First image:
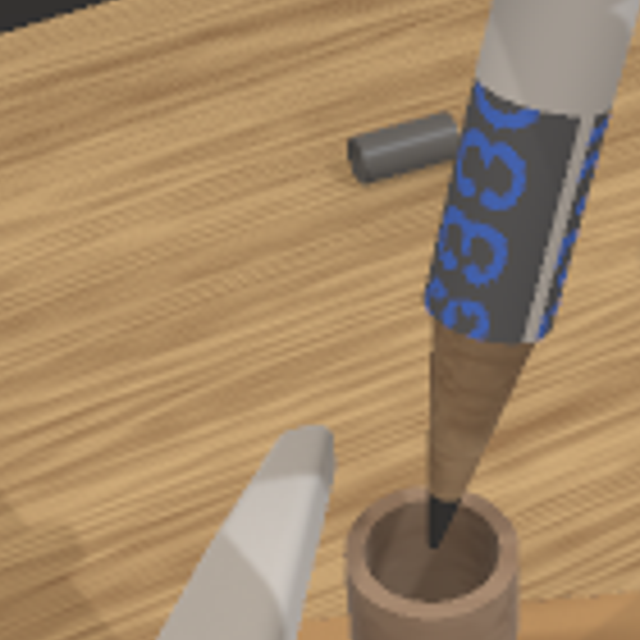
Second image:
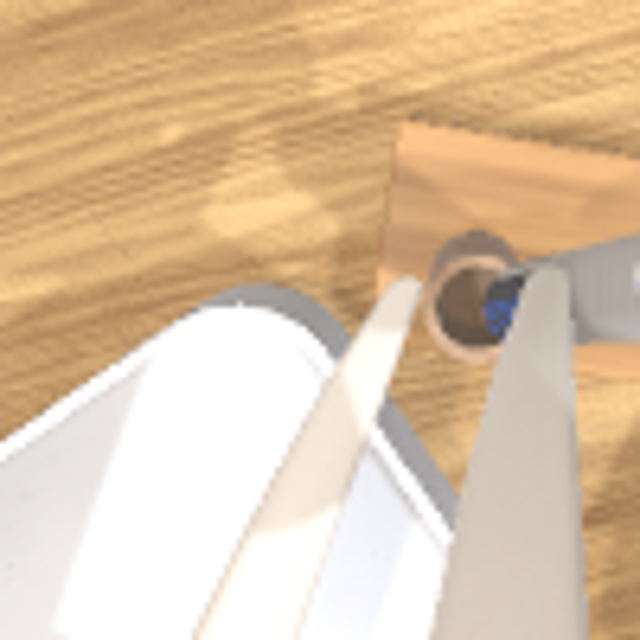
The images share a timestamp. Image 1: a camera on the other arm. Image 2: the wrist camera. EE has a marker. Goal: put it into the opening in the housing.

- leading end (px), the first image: [432, 545]
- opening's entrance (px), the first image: [431, 549]
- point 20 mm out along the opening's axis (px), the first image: [428, 401]
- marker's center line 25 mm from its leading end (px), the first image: [486, 318]
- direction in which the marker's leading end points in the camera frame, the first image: [-0.27, 0.82, 0.51]
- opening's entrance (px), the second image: [477, 308]
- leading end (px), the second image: [477, 312]
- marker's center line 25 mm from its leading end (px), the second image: [523, 305]
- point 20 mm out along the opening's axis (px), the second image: [478, 327]
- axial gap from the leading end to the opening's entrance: 1.2 mm
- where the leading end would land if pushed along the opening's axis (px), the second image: [477, 311]
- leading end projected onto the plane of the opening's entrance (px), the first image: [432, 553]

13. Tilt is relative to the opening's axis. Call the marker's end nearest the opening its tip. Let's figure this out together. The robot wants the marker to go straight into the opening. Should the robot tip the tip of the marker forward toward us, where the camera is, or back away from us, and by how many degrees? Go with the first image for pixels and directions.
Back away from us, 14 degrees.

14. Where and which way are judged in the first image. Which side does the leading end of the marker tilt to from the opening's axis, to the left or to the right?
left

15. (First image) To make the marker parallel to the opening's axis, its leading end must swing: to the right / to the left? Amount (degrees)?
12° right
